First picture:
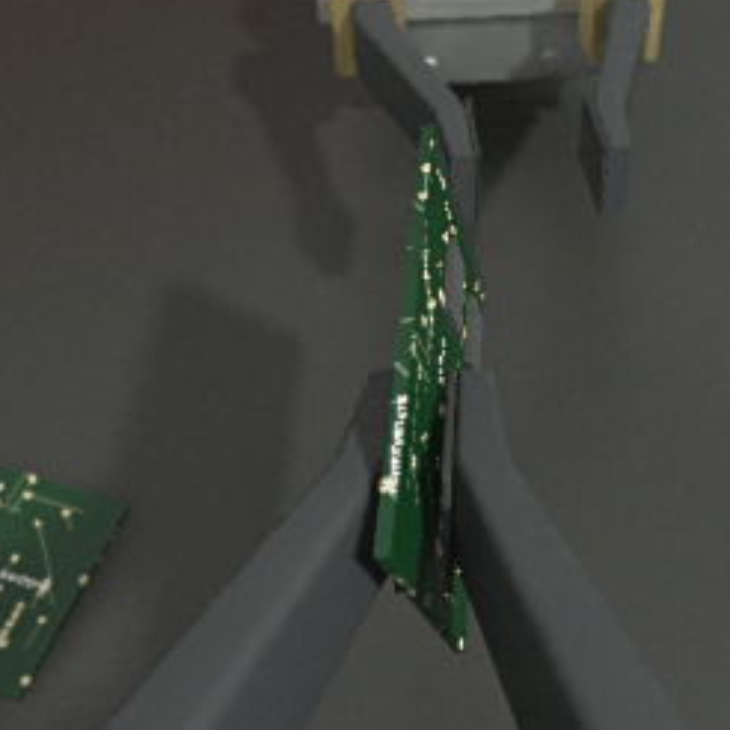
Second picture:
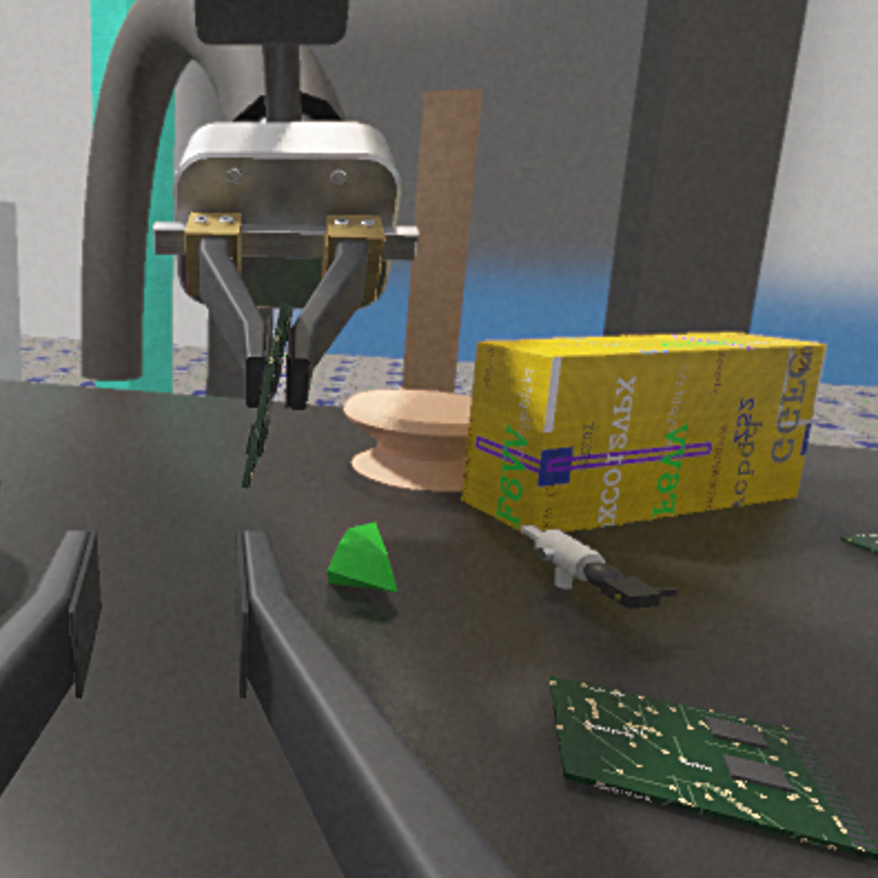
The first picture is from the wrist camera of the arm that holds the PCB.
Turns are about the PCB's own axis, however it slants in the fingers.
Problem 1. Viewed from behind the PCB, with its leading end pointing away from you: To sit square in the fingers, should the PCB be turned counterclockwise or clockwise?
clockwise
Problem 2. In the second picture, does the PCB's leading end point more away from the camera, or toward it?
toward
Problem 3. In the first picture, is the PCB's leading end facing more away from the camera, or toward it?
away
